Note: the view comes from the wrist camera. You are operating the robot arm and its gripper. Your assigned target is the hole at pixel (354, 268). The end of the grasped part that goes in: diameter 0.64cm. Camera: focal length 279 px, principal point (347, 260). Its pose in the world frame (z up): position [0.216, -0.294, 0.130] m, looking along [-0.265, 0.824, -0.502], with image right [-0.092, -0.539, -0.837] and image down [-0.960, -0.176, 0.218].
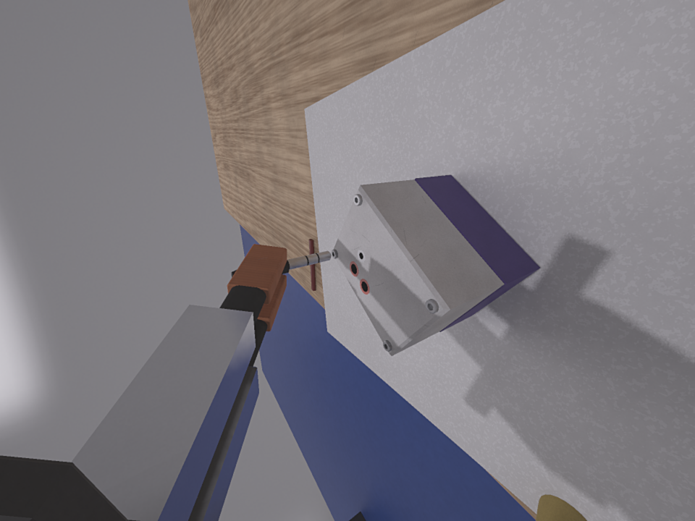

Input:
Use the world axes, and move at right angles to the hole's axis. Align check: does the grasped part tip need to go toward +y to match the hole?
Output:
no
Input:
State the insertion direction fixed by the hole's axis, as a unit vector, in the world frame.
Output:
[0.00, 0.00, -1.00]
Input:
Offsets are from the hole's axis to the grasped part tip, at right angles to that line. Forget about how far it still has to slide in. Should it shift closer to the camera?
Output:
Yes
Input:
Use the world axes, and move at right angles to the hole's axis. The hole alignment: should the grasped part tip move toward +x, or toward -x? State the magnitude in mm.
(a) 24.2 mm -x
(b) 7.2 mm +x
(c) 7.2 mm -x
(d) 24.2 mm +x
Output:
c
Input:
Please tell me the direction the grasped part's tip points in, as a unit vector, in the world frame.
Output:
[-0.01, 0.01, -1.00]
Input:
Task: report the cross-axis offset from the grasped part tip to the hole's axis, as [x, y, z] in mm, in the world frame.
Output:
[-7.2, -18.0, 0.0]
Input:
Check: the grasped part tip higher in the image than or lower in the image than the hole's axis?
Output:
higher
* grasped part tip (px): (329, 255)
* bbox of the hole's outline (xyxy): [351, 263, 357, 274]
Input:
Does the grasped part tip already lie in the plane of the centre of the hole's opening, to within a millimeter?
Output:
no
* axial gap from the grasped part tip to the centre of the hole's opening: 6.5 mm
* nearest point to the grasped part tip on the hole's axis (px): (345, 271)
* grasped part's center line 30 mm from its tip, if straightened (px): (286, 265)
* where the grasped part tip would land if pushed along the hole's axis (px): (338, 253)
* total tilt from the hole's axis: 1°
